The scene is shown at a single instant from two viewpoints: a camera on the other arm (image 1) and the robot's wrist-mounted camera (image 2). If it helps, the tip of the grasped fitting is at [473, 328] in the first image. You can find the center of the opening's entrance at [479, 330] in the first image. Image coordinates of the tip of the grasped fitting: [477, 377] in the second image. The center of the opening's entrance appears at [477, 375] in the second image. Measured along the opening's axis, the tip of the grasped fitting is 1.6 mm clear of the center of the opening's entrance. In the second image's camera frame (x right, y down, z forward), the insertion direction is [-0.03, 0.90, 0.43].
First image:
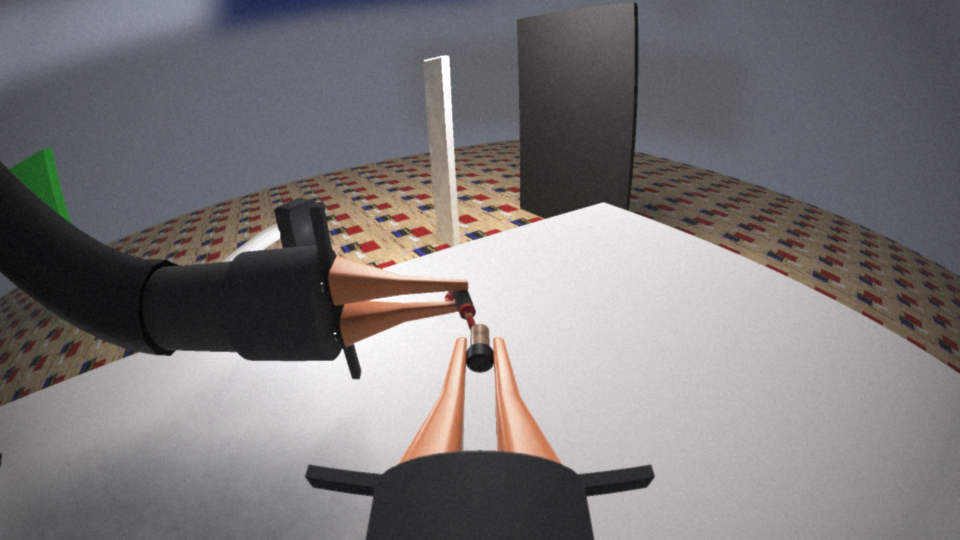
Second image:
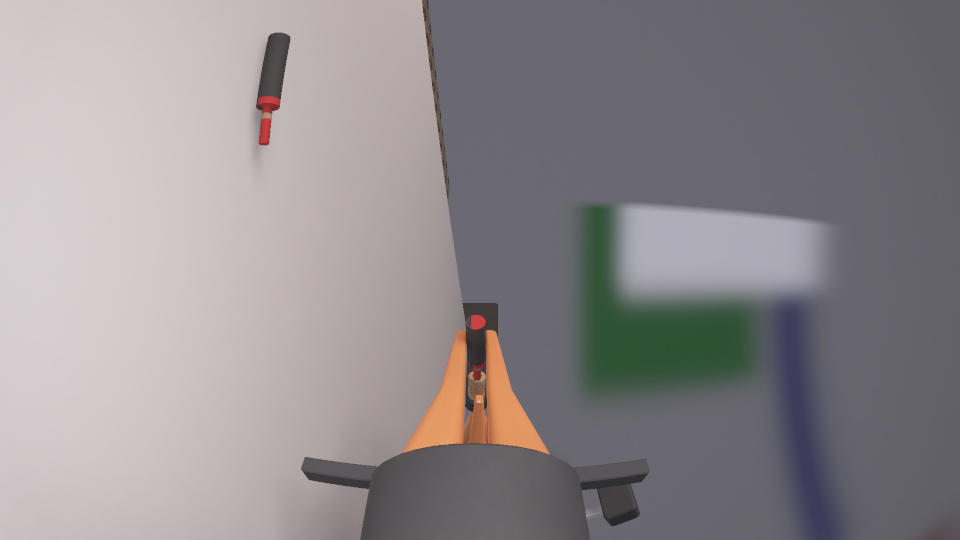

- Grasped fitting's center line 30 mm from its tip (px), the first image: [462, 297]
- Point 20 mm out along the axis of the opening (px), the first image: [479, 306]
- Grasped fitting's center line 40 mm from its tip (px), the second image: [475, 326]
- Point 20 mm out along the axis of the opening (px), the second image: [478, 346]
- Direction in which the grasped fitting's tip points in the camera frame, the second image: [0.01, 0.79, 0.62]
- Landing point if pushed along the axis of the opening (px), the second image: [477, 379]
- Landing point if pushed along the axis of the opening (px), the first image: [473, 330]
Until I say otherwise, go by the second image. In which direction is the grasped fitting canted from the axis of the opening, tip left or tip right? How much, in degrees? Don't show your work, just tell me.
Right, 2°
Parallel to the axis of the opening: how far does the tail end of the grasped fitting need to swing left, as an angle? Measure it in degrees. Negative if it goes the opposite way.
-2
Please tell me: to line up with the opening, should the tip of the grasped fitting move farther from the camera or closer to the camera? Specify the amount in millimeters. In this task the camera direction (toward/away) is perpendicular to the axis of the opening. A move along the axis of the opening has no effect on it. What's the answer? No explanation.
Farther, 3 mm
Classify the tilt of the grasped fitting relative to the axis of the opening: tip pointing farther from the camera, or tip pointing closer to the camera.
Farther
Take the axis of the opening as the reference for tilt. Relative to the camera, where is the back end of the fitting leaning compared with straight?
Toward the camera
